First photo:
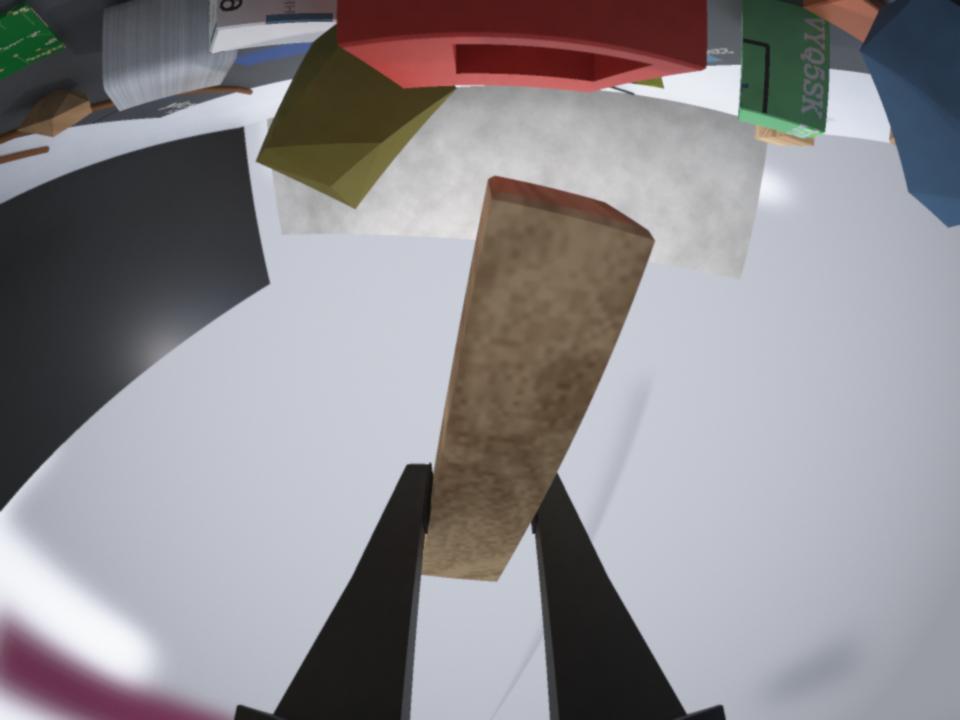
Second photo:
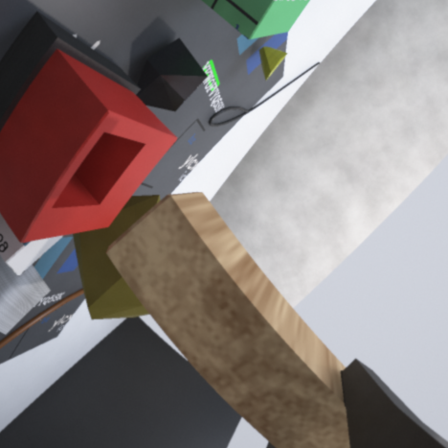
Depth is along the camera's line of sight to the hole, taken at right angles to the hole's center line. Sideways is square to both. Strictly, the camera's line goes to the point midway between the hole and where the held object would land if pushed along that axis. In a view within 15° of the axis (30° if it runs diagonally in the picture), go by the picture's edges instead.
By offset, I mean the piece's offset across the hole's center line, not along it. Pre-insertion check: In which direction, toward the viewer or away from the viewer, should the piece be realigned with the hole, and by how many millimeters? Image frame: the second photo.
Away from the viewer, 4.3 mm

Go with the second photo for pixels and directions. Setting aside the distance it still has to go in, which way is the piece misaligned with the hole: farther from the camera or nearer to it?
Nearer

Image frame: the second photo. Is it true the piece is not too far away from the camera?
Yes

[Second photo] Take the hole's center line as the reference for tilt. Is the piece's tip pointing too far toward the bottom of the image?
No

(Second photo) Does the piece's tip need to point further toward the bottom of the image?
Yes

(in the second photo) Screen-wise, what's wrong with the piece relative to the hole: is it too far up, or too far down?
It's too far up on the screen.
